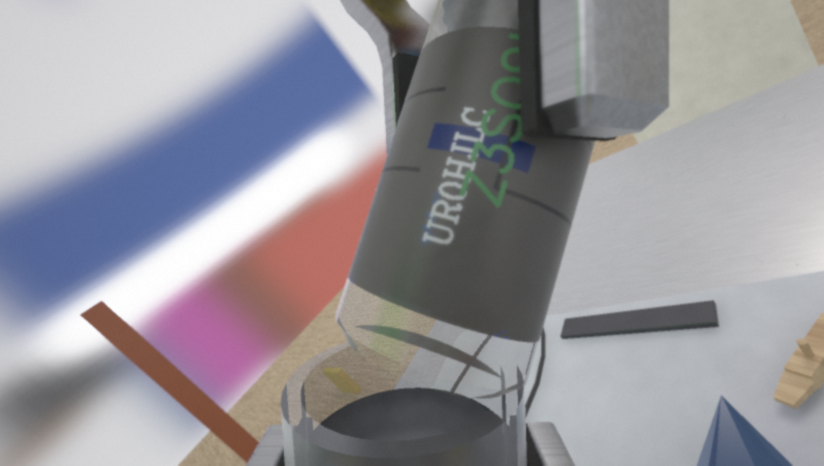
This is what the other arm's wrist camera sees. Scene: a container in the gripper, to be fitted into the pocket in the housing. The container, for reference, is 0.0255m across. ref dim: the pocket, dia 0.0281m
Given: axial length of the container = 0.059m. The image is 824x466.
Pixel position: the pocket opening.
[403, 372]
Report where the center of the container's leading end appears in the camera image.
[425, 355]
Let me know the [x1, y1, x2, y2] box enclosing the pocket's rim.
[300, 335, 504, 440]
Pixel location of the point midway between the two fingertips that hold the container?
[484, 156]
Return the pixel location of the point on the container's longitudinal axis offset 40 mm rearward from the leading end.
[510, 75]
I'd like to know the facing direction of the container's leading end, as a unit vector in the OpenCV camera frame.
[-0.30, 0.95, -0.07]
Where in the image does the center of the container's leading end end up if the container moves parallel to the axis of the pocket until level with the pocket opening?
[426, 385]
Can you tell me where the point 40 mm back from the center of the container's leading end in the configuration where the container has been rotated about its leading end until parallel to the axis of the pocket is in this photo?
[409, 41]
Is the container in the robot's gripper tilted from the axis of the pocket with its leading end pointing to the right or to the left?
Left
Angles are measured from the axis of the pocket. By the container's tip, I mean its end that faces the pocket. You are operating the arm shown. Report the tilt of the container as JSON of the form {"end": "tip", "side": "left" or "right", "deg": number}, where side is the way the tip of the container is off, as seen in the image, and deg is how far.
{"end": "tip", "side": "left", "deg": 20}
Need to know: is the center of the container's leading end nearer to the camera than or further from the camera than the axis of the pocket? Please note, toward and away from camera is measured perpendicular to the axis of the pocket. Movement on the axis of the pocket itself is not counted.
Nearer
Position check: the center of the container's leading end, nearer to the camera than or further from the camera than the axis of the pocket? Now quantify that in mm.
Nearer, 3.8 mm
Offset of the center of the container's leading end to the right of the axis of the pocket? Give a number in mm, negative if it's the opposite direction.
3.0
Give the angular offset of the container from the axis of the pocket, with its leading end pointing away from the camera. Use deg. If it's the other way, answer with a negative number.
-7
